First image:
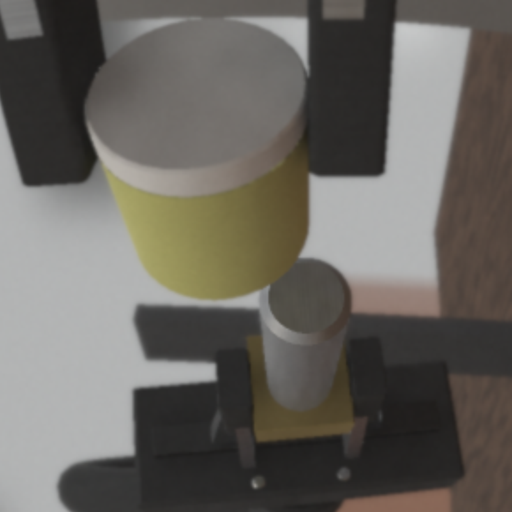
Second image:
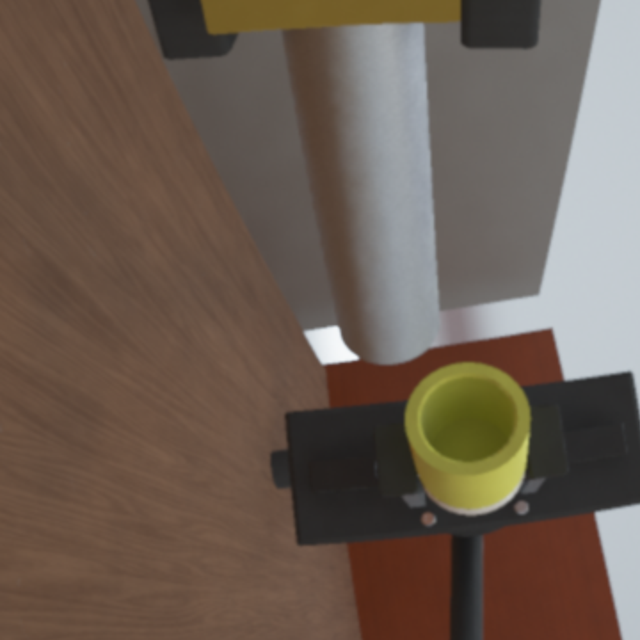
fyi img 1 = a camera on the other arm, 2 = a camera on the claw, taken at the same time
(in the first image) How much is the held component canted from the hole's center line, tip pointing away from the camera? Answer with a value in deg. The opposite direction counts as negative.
-9

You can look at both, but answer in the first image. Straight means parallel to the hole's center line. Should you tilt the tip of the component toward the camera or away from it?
away

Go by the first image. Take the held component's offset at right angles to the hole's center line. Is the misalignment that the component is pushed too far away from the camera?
Yes

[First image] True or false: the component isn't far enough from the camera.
False

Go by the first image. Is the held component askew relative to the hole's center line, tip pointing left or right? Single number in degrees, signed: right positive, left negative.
1

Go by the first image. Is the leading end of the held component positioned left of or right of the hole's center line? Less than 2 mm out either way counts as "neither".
Right

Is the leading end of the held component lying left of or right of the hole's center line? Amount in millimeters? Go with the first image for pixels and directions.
14.7 mm right
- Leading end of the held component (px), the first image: (306,297)
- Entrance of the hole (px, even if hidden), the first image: (220,222)
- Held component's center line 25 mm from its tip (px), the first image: (303,331)
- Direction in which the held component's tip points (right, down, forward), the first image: [0.04, -0.24, -0.97]
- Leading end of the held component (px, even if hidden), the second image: (389,330)
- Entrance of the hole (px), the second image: (467,417)
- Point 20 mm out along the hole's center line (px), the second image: (464,379)
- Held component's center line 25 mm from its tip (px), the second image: (377,240)
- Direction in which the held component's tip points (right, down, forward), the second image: [0.00, 0.74, 0.67]
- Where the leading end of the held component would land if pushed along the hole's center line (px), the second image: (407,405)
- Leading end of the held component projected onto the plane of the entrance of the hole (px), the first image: (304,197)

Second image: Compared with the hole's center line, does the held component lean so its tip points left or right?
Left

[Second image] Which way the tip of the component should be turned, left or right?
It should be turned to the right.
